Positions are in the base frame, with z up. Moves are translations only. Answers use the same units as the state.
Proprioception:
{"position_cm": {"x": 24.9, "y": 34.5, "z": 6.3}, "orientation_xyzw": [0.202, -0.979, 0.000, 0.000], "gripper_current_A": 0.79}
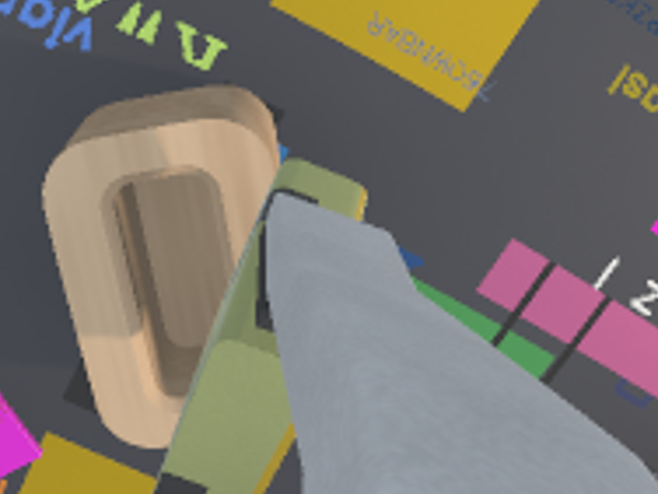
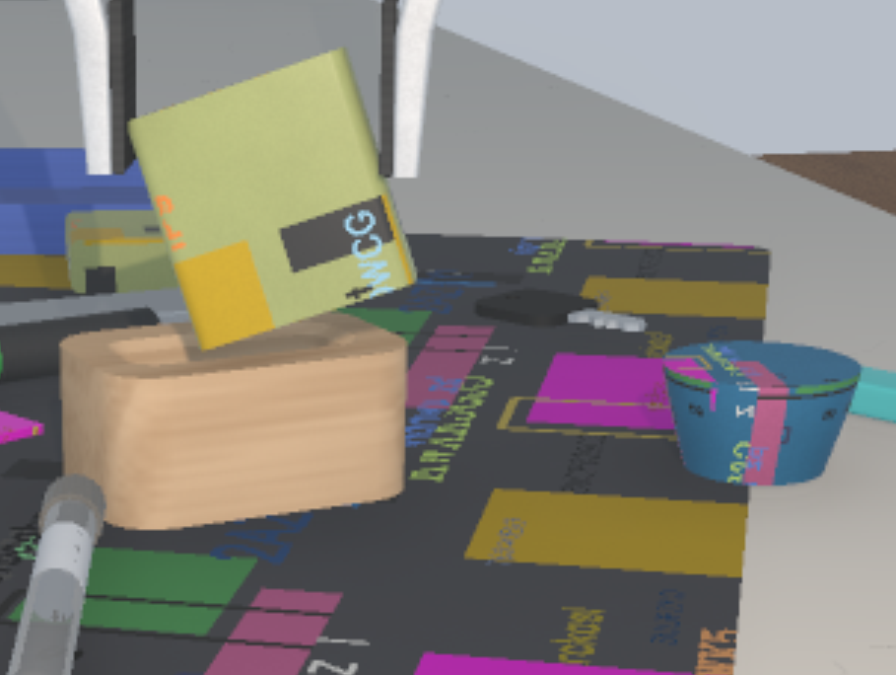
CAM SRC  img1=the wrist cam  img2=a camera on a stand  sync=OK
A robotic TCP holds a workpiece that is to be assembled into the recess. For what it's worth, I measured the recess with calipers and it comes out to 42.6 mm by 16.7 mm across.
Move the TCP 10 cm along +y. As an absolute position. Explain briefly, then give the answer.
Now at {"x": 24.9, "y": 34.5, "z": 6.3}
Move by {"x": 0.0, "y": 10.0, "z": 0.0}
x: 24.9 + 0.0 = 24.9
y: 34.5 + 10.0 = 44.5
z: 6.3 + 0.0 = 6.3
Final answer: {"x": 24.9, "y": 44.5, "z": 6.3}
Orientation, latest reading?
[0.202, -0.979, 0.000, 0.000]
